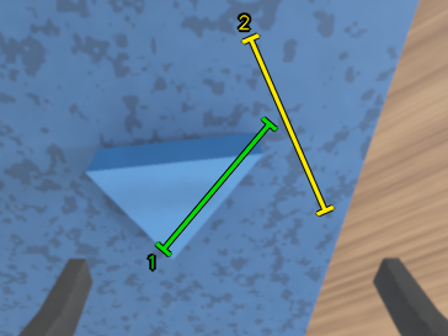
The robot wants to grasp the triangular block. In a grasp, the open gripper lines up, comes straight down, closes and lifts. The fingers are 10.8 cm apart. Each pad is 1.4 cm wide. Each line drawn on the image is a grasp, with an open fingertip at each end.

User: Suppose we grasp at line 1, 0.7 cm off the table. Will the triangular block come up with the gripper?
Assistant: Yes.
